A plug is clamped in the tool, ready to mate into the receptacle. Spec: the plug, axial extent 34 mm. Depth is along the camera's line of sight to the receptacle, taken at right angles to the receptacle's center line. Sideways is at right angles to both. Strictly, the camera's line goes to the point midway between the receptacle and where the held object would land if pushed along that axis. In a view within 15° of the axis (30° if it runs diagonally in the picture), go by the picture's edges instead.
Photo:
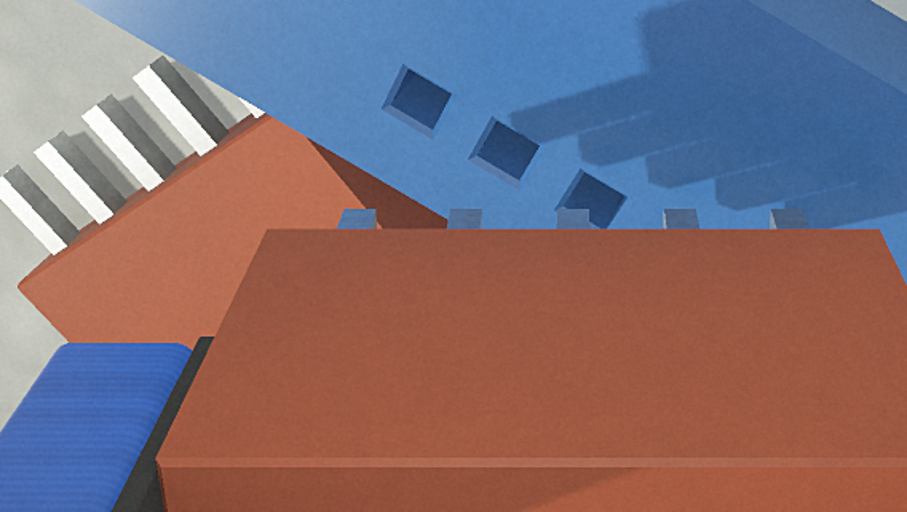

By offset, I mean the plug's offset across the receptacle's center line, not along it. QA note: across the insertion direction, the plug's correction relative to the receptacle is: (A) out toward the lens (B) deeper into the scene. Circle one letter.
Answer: B

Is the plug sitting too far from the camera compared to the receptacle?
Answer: No

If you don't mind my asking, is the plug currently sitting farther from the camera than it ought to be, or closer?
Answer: closer

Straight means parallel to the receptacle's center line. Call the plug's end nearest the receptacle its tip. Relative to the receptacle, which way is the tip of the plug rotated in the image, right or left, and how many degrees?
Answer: Left, 12 degrees

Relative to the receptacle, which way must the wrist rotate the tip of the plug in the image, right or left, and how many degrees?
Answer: Right, 12 degrees

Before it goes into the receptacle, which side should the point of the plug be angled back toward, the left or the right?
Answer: It should be angled back toward the right.

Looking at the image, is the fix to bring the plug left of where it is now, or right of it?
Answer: The fix is to bring it right.

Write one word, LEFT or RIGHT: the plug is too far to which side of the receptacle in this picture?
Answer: LEFT

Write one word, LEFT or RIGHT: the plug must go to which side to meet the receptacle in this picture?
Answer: RIGHT

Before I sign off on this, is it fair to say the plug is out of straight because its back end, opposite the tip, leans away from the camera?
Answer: No

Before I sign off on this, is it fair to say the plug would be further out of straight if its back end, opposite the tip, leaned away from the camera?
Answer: No

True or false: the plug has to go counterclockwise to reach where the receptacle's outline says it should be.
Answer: False.

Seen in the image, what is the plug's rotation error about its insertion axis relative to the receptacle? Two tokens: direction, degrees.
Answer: anticlockwise 28
